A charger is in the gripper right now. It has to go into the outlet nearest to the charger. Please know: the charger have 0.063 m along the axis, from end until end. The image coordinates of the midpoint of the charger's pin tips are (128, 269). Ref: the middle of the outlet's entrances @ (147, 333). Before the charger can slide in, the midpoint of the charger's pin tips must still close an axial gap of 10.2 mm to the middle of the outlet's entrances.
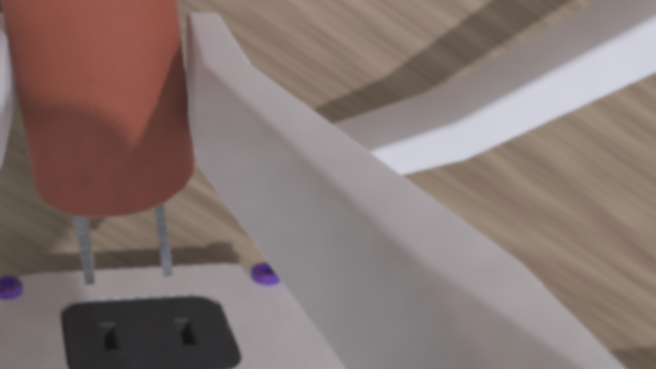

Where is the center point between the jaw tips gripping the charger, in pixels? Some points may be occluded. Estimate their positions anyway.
(99, 61)

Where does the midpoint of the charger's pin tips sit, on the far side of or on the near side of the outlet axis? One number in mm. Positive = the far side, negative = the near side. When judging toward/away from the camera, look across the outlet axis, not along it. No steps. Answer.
+2.5

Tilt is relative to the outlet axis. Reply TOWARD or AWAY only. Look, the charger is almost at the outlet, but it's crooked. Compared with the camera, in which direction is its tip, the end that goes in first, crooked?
AWAY

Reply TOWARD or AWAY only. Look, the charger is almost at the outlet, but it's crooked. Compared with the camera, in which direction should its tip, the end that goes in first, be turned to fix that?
TOWARD

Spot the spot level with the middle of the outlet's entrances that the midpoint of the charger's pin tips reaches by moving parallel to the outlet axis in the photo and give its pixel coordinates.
(127, 324)

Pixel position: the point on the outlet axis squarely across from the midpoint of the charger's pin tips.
(149, 277)

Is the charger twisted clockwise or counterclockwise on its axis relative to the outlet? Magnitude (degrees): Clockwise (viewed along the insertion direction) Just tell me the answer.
clockwise, 6.4 degrees

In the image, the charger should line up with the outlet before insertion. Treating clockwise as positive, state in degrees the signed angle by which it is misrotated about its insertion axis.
+6.4°

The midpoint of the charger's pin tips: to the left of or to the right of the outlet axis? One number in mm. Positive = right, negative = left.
-3.4

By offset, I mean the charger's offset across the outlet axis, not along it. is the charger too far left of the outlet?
yes

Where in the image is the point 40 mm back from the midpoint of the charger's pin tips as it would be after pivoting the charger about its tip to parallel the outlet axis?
(132, 36)

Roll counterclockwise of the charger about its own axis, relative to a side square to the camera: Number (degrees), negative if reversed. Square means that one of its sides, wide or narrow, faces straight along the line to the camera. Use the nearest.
-3.4

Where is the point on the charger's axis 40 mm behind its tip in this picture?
(97, 54)

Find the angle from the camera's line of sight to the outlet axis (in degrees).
56.8 degrees

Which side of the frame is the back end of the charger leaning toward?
Left
